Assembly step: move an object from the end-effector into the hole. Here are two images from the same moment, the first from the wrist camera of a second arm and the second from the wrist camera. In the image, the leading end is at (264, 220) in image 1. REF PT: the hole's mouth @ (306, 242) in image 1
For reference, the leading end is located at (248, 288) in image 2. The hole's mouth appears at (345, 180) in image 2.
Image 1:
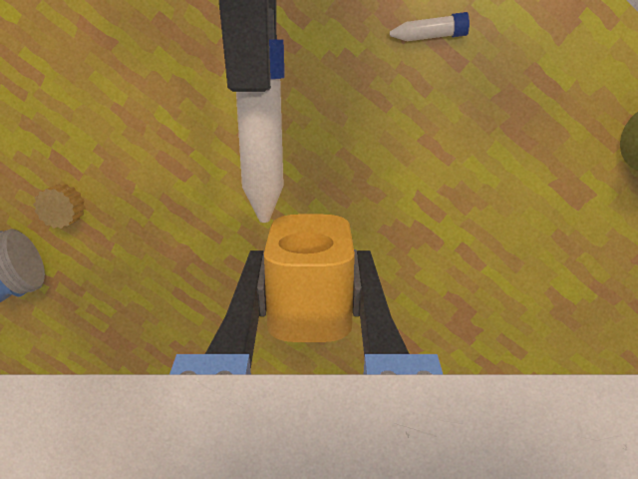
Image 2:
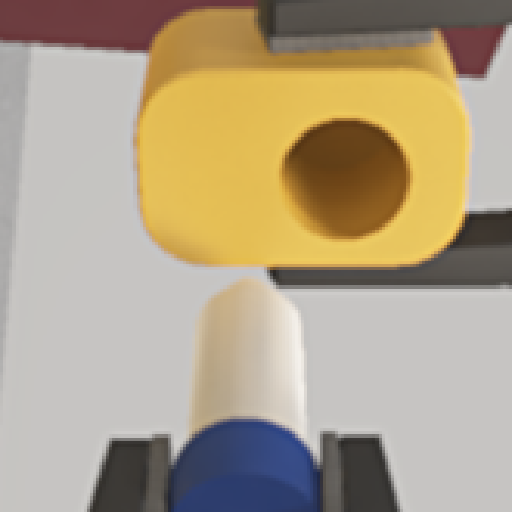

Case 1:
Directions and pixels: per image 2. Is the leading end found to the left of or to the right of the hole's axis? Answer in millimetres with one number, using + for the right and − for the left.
-12.9

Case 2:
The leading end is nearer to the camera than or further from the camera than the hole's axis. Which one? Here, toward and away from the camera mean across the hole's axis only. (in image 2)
Further

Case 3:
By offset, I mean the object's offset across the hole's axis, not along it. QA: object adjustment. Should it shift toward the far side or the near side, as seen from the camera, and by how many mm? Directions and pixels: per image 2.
Near side, 13.2 mm

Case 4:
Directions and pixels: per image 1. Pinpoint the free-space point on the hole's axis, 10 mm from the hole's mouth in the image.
(305, 211)

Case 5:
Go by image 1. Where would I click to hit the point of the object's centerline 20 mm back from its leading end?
(261, 159)

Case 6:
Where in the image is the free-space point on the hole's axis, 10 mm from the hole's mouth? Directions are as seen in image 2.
(348, 213)

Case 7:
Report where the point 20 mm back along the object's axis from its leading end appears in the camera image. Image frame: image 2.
(247, 365)

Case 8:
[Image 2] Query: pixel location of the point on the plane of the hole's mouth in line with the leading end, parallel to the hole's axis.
(248, 279)

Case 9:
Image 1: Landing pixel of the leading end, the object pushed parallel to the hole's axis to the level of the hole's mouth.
(264, 227)
